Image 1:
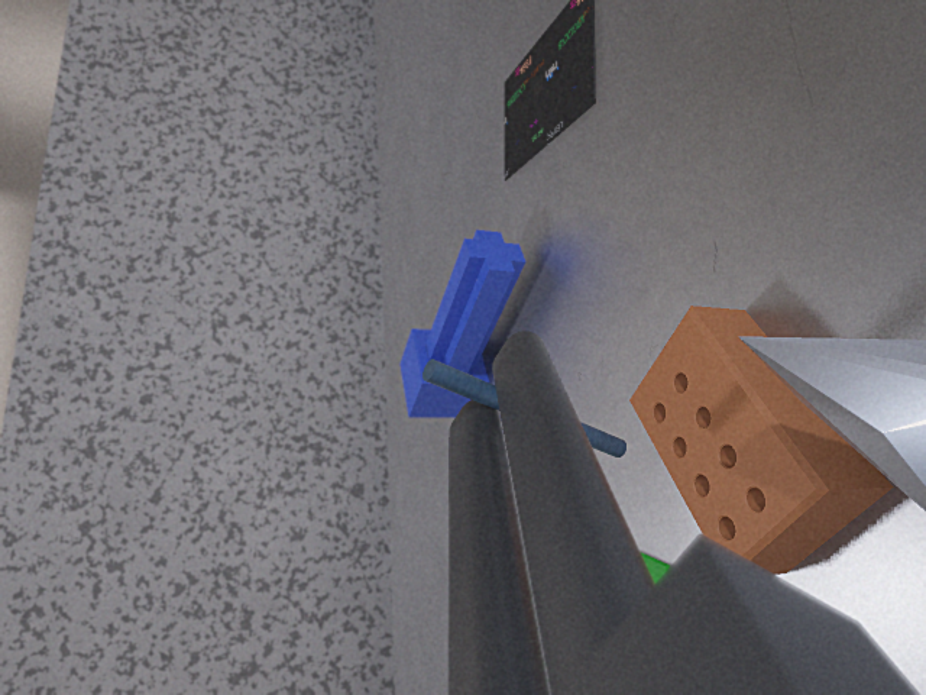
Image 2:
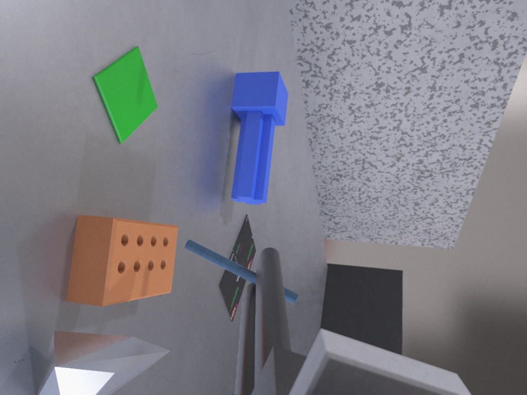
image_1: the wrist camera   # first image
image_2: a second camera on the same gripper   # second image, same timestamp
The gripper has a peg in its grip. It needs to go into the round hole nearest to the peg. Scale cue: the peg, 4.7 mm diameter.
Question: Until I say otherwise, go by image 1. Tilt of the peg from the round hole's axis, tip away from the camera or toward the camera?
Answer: away

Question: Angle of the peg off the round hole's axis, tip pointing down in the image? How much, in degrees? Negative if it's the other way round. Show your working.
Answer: Tip at (619, 448)
50 mm back along its center line: (456, 381)
If it were straight, that would be at (425, 451)
The difference has a component of 67.2 px up in the image
At about 4.68 px/mm, that's 67.2 / 4.68 = 14.4 mm
Its back end leans asin(14.4 / 50) = 17° that way, so its tip points down in the image
Answer: 17
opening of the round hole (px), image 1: (678, 447)
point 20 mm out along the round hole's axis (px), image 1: (612, 448)
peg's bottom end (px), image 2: (187, 243)
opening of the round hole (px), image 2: (154, 241)
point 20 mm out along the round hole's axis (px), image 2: (191, 244)
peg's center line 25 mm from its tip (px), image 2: (233, 267)
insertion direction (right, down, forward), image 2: [-0.96, -0.05, 0.27]
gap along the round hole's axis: 17.9 mm
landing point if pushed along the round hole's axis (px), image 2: (154, 240)
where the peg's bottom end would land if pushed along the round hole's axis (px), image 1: (678, 447)

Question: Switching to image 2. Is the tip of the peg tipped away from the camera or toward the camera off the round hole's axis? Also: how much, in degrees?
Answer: 6 degrees toward

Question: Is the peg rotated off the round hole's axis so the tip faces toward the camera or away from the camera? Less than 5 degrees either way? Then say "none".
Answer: toward
